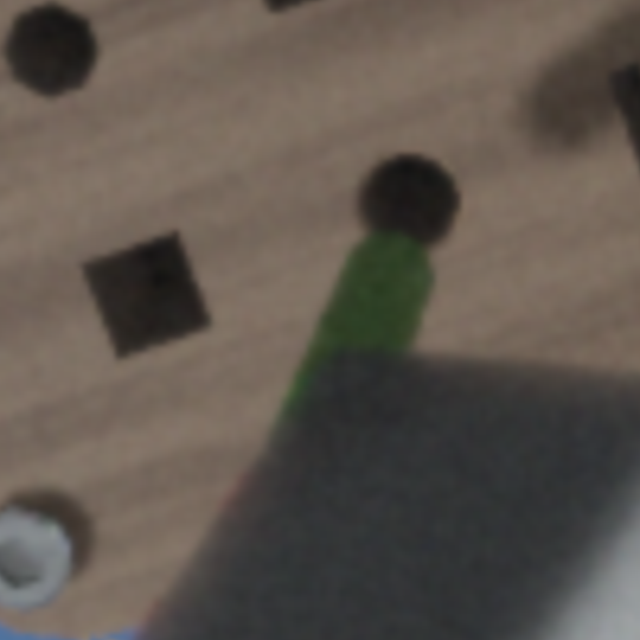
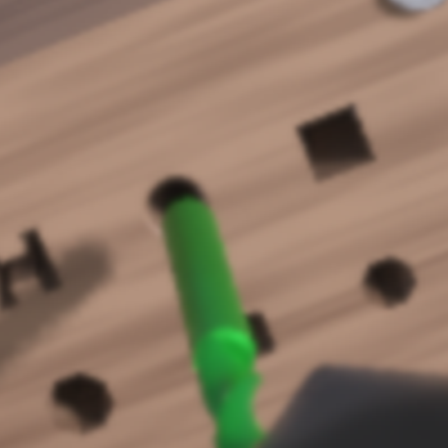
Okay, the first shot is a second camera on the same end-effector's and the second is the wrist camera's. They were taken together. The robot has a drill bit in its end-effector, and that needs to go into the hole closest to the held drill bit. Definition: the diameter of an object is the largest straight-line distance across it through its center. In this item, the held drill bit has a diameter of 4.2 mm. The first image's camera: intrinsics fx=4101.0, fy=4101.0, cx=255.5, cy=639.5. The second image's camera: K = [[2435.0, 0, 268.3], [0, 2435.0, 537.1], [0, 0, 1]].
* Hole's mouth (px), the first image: (410, 203)
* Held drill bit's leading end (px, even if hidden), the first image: (388, 275)
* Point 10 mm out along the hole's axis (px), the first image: (397, 251)
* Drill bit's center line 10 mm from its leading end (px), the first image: (368, 327)
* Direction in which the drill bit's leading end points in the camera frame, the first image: [0.12, -0.31, 0.94]
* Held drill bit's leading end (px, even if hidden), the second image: (188, 224)
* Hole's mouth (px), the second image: (176, 206)
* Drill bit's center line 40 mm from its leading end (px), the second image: (246, 442)
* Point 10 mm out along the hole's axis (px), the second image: (184, 249)
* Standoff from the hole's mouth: 8.6 mm
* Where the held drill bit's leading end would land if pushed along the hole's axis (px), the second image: (181, 188)
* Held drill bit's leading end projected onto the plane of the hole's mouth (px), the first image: (400, 233)

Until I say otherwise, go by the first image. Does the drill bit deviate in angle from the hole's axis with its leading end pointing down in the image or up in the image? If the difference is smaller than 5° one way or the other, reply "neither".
neither

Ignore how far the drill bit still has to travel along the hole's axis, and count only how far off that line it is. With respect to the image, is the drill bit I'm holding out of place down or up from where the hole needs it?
down

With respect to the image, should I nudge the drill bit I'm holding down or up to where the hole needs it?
up

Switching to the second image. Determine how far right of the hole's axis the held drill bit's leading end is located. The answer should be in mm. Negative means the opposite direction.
0.7

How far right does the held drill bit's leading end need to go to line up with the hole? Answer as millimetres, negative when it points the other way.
-0.7
